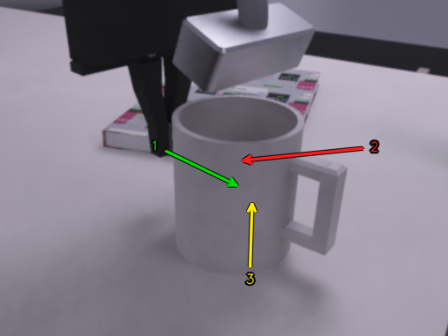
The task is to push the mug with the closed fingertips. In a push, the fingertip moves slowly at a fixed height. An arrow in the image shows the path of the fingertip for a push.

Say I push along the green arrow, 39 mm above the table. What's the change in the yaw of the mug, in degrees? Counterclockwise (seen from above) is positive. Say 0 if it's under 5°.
0
